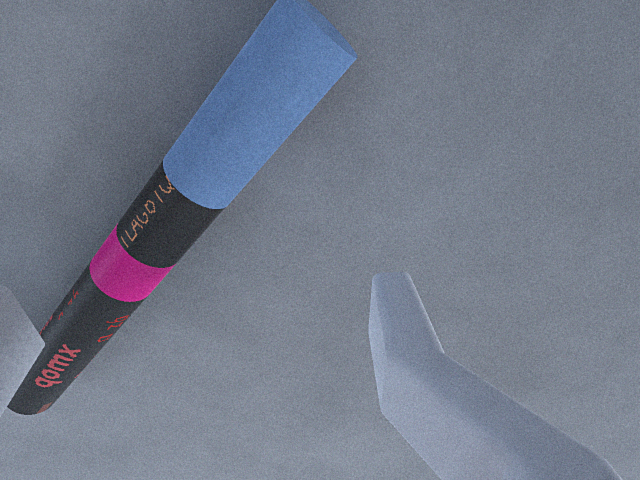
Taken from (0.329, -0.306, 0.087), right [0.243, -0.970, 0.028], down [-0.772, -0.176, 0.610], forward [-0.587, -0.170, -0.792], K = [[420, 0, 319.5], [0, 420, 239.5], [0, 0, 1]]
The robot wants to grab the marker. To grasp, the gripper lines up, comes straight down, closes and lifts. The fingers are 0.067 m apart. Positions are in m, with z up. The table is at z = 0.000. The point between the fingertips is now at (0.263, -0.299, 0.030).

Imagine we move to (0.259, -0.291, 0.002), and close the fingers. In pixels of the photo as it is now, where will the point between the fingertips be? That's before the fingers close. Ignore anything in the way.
(186, 237)

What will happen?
It's held firmly, and lifts cleanly.
